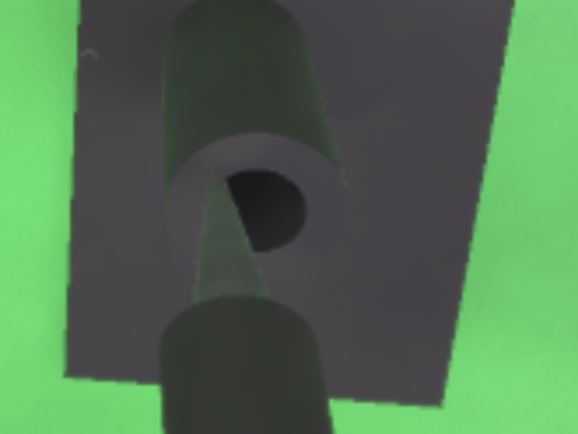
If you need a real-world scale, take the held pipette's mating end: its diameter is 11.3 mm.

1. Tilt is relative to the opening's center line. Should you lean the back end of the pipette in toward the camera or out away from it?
toward
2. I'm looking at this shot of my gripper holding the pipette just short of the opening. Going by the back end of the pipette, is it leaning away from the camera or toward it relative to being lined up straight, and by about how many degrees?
Away from the camera, 7°
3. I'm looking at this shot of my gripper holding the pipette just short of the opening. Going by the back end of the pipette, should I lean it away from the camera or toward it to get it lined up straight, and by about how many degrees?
Toward the camera, 7°
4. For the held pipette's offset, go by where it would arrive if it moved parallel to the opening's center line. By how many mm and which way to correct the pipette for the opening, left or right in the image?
5 mm right
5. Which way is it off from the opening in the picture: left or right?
Left
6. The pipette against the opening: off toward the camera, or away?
toward the camera
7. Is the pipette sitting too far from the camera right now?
No
